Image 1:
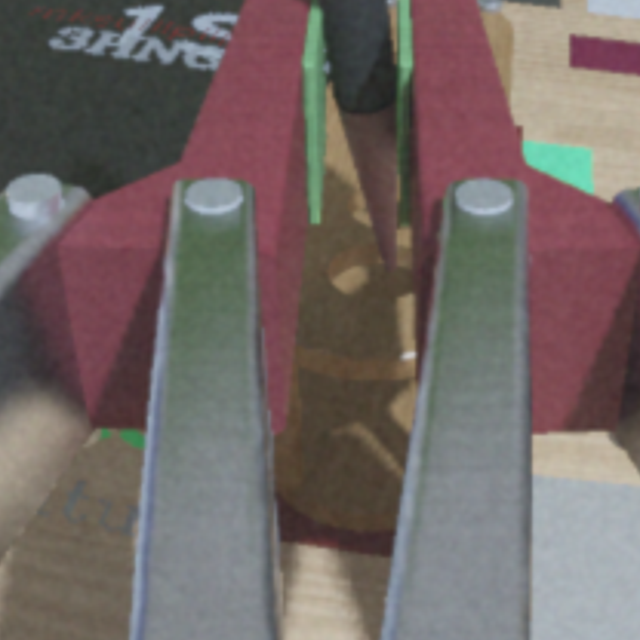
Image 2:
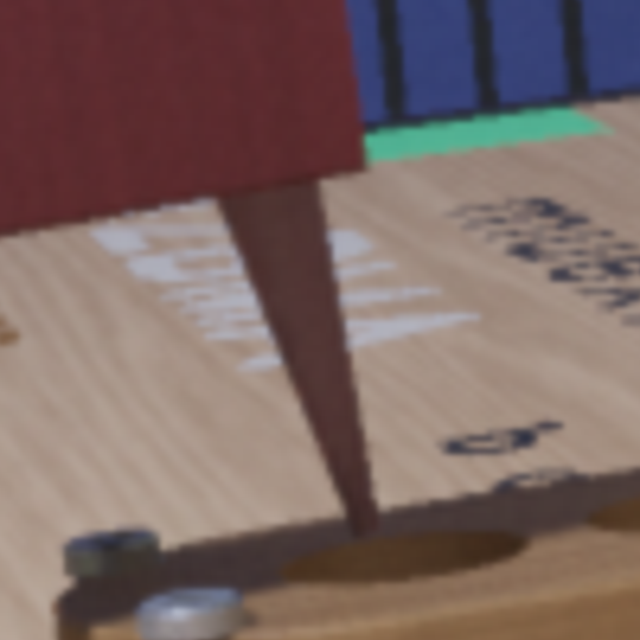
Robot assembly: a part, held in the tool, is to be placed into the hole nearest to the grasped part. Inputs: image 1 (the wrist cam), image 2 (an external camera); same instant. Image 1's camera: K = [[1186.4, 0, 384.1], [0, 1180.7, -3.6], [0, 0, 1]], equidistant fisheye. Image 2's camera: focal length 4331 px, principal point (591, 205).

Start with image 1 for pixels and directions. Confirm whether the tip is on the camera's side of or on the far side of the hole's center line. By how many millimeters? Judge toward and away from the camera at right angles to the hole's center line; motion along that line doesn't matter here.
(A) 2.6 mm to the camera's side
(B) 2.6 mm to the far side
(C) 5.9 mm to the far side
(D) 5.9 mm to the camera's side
A
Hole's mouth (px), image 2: (404, 557)
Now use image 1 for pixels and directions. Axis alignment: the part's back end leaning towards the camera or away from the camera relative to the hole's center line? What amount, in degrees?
Towards, 8°
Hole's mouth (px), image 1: (379, 270)
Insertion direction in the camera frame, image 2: [0.11, 0.99, 0.11]
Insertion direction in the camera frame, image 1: [0.00, 0.93, 0.36]
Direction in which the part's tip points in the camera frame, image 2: [0.28, 0.96, 0.06]
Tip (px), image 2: (367, 532)
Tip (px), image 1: (390, 268)
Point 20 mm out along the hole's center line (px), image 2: (364, 204)
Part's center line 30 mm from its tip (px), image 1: (364, 86)
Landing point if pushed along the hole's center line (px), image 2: (372, 568)
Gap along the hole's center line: 2.0 mm
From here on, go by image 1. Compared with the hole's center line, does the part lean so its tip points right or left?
Right
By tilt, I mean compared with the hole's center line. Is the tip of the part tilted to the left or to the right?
The tip is tilted to the right.
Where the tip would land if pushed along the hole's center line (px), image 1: (390, 280)
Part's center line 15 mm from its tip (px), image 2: (292, 272)
